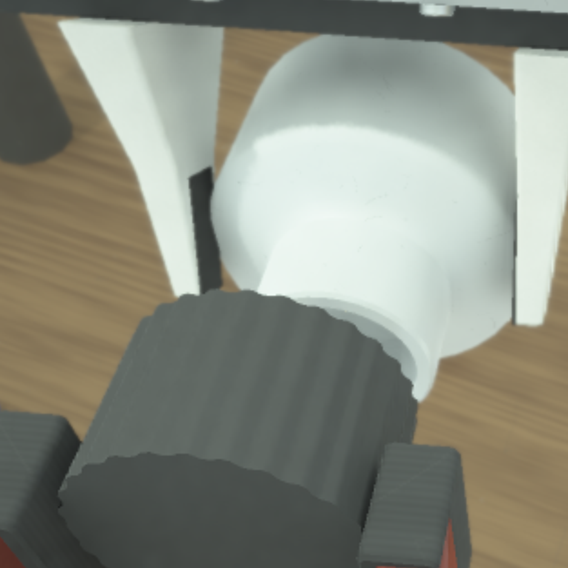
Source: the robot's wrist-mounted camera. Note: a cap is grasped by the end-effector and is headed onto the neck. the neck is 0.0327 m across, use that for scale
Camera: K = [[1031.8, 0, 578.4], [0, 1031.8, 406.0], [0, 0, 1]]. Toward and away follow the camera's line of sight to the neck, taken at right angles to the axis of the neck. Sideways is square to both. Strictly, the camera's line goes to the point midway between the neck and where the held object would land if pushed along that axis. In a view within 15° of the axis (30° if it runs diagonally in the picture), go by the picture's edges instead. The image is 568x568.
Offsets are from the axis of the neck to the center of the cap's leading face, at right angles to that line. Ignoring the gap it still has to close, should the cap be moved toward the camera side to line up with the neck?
No
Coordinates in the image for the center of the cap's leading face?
(277, 389)
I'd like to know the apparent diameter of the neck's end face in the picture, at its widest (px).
190
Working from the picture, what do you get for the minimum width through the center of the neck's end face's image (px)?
113
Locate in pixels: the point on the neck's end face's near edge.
(358, 304)
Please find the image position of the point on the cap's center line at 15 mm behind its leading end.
(246, 479)
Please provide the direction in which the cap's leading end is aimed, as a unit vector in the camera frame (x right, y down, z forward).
[0.08, -0.78, 0.62]
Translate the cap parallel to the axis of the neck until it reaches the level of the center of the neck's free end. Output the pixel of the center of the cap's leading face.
(318, 267)
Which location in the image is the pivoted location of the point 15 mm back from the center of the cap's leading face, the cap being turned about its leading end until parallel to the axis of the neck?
(246, 479)
